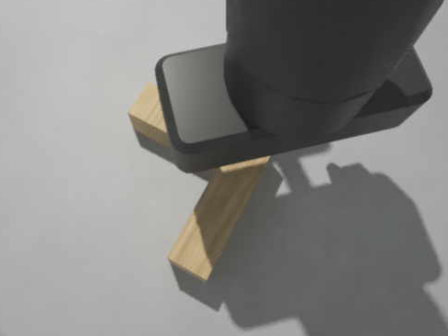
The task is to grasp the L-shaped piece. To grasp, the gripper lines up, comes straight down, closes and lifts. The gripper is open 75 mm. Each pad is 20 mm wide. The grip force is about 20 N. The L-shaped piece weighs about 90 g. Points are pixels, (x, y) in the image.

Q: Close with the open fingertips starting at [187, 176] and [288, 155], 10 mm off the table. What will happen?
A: It's held firmly, and lifts cleanly.
